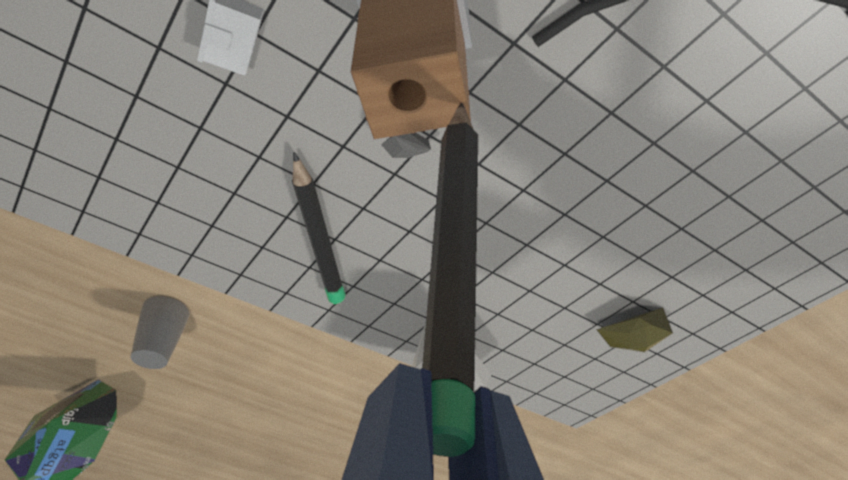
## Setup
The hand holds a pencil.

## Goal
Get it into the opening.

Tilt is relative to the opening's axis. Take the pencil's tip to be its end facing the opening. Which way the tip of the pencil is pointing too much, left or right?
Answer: It points too much to the right.
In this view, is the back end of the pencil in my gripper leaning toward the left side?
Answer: Yes
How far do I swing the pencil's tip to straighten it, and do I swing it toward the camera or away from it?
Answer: 2°, toward the camera
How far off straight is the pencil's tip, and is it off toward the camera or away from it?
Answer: 2°, away from the camera
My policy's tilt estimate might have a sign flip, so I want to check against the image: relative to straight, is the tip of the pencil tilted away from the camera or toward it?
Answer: The tip is tilted away from the camera.
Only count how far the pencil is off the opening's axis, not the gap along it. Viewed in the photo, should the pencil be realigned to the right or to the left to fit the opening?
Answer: Left
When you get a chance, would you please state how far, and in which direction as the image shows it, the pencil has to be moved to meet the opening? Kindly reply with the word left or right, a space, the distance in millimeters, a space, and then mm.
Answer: left 16.4 mm
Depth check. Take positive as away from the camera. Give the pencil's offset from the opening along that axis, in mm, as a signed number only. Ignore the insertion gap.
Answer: +2.8
